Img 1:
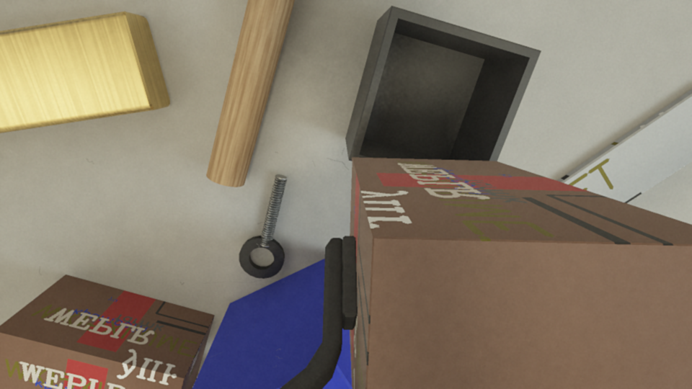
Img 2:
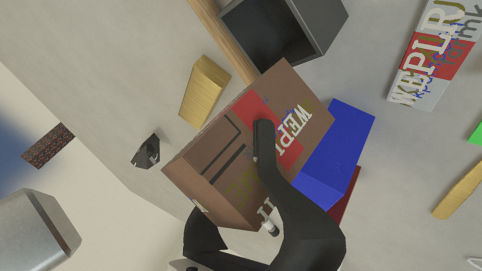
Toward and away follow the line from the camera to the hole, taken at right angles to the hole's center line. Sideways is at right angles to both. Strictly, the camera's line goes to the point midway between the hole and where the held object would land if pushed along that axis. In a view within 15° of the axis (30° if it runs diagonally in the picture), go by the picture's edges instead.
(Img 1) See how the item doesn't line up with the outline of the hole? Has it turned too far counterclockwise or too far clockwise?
counterclockwise
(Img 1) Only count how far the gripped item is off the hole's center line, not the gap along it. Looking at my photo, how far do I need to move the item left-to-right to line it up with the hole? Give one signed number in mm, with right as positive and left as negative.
+8 mm
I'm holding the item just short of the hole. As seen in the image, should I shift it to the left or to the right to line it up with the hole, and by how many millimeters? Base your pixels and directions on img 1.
To the right, 8 mm
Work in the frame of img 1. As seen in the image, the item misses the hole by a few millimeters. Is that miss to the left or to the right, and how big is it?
To the left, 8 mm
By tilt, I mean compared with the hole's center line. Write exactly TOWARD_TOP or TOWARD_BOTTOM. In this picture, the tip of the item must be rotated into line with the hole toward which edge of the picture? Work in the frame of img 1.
TOWARD_TOP
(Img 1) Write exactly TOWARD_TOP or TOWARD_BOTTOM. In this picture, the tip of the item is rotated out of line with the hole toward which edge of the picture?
TOWARD_BOTTOM
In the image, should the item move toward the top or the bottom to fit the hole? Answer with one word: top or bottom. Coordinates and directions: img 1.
top
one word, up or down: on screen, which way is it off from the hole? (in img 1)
down
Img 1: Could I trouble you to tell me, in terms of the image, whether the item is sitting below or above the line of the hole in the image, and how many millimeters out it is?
Below, 30 mm
